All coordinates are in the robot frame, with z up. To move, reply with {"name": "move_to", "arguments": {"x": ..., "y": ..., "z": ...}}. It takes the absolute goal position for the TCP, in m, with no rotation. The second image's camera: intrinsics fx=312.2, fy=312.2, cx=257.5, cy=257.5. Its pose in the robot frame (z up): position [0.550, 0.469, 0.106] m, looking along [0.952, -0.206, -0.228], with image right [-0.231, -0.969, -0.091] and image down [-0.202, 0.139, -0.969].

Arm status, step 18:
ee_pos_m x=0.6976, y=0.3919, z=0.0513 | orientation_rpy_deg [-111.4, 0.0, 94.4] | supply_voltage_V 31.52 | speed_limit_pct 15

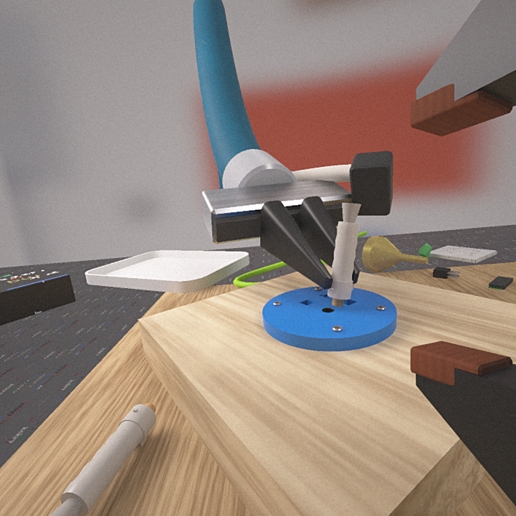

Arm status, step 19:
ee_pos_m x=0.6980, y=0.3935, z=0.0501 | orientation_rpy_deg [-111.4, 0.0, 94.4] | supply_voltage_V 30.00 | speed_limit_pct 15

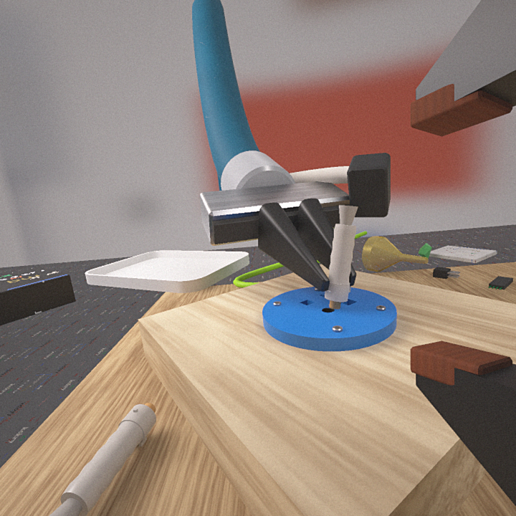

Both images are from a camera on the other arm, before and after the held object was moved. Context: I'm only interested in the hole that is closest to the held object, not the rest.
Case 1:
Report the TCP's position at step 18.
x=0.6976, y=0.3919, z=0.0513
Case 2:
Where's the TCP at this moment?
x=0.6980, y=0.3935, z=0.0501
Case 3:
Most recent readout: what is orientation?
[-111.4, 0.0, 94.4]
